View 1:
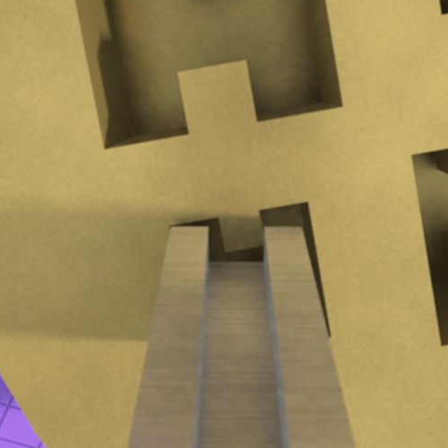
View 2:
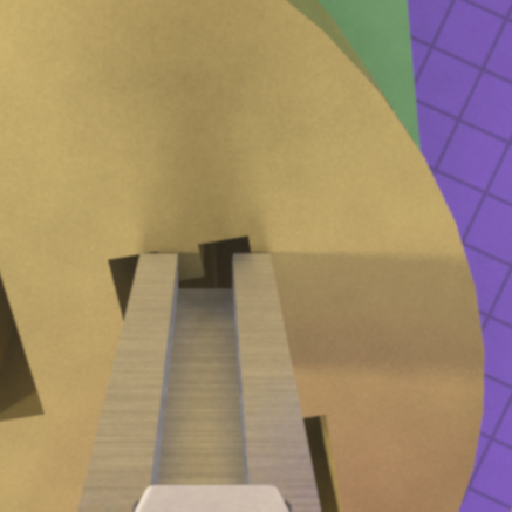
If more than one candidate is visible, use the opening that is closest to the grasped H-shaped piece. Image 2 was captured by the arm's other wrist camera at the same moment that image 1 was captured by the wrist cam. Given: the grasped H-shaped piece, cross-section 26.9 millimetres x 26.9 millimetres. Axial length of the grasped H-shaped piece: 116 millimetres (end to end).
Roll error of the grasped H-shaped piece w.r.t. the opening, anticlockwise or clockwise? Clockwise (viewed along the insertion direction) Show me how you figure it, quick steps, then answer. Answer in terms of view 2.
Across its leading end, its midline runs from [141, 314] to [268, 314]
Matched to the opening, that would run from [142, 325] to [268, 303]
So it's rolled about 10° clockwise
Answer: Clockwise
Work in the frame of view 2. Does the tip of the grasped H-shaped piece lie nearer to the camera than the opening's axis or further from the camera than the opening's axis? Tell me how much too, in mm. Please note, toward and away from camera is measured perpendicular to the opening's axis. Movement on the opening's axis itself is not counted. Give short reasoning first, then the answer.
Leading end at [205, 314], opening at [191, 308]
Gap along the axis ≈ 3.5 mm
Pushed straight in, it lands at [205, 306]
Its miss has a component of 2.2 px nearer to the camera
Scale that way ≈ 4.04 px/mm
Offset = 2.2 / 4.04 = 0.5 mm
Answer: Nearer, 0.5 mm
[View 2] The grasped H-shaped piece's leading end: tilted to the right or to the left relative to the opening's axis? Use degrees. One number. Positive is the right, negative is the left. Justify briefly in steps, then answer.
Leading end at [205, 314]
50 mm back along its center line: [203, 429]
If it were straight, that would be at [210, 471]
The difference has a component of 6.4 px to the left
At about 6.21 px/mm, that's 6.4 / 6.21 = 1.0 mm
Its tail end leans asin(1.0 / 50) = 1° that way, so its leading end points to the right
Answer: 1
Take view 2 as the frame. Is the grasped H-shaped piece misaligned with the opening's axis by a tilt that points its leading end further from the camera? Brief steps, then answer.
If it were straight, the grasped H-shaped piece would be seen about 31° from end-on
It's seen about 21° from end-on
Its tail end leans 31 - 21 = 10° nearer to the camera, so its leading end points further from the camera
Answer: Yes
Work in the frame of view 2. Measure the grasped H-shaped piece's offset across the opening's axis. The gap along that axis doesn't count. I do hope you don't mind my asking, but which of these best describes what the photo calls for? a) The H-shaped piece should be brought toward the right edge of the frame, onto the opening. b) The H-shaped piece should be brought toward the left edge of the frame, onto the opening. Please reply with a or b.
b
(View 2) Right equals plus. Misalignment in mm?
3.0 mm
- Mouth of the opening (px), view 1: [250, 281]
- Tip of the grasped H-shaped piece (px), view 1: [236, 287]
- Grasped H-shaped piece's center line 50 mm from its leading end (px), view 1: [238, 403]
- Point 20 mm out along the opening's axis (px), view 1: [250, 303]
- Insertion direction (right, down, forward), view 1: [0.02, -0.13, 0.99]
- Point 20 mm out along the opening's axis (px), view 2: [191, 360]
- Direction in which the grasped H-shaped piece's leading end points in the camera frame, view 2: [0.00, -0.28, 0.96]
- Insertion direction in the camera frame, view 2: [-0.02, -0.43, 0.90]
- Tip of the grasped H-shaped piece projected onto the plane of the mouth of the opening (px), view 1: [236, 284]
